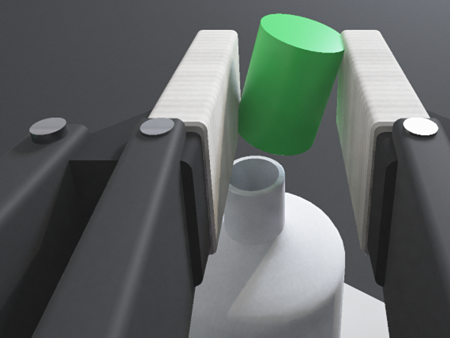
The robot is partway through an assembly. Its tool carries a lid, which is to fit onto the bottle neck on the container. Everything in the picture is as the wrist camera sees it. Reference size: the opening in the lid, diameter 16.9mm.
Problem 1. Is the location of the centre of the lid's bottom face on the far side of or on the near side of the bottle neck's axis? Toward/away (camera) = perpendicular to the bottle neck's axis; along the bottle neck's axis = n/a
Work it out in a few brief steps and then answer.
Leading end at [274, 130], bottle neck at [253, 173]
Gap along the axis ≈ 9.1 mm
Pushed straight on, it lands at [275, 160]
Its miss has a component of 12.3 px to the far side
Scale that way ≈ 2.42 px/mm
Offset = 12.3 / 2.42 = 5.1 mm
Final answer: far side
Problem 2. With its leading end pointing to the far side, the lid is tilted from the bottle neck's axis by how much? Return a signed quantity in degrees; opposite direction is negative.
+3
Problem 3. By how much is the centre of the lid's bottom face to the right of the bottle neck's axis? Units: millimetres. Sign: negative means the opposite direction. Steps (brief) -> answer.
Leading end at [274, 130], bottle neck at [253, 173]
Gap along the axis ≈ 9.1 mm
Pushed straight on, it lands at [275, 160]
Its miss has a component of 22.4 px right
Scale that way ≈ 3.95 px/mm
Offset = 22.4 / 3.95 = 5.7 mm
Final answer: +5.7
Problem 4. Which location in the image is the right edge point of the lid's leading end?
[313, 137]
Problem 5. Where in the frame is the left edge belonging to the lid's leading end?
[235, 122]
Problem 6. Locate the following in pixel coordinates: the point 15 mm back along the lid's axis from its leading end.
[290, 78]
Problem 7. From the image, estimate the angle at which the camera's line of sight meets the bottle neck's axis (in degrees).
53°
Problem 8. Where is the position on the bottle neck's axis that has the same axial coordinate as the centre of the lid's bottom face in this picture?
[251, 142]
